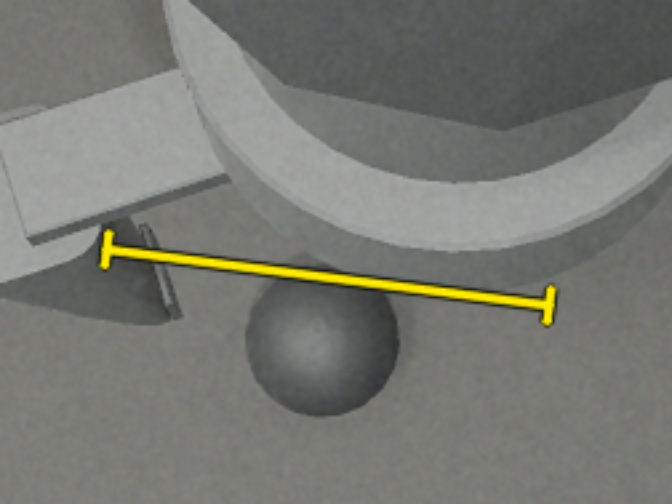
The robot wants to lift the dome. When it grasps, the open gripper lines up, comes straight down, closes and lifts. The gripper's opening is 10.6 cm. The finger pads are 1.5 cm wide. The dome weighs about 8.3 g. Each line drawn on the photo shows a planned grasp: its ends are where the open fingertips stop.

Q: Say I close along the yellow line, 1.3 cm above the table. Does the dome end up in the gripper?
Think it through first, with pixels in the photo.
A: Open fingertips: (106, 249) and (549, 305)
Way in: clear.
The fingers overlap it by 0.5 cm from their tips.
They meet a corner or a slope.
That's too steep for friction to hold.
Answer: No.
